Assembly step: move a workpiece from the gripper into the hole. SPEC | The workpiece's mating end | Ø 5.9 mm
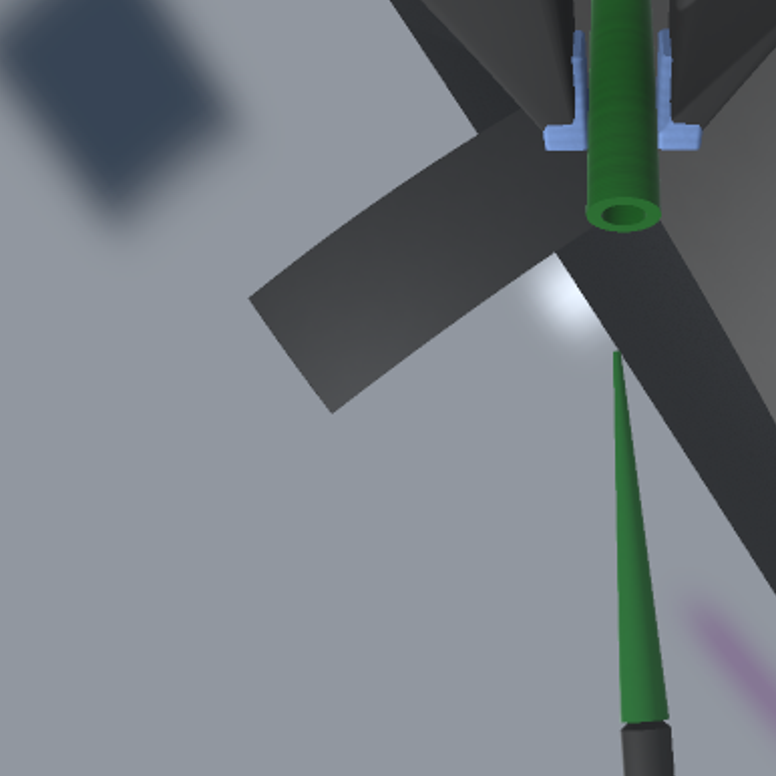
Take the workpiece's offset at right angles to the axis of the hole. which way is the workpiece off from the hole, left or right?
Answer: left
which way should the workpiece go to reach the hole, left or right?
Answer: right
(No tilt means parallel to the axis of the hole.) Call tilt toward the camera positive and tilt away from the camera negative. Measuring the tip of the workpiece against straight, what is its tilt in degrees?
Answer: -16°
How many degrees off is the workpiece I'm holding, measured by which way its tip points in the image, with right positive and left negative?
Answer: -4°
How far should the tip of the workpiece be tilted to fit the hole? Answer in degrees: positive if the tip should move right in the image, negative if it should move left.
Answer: +4°
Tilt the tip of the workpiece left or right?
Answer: Right
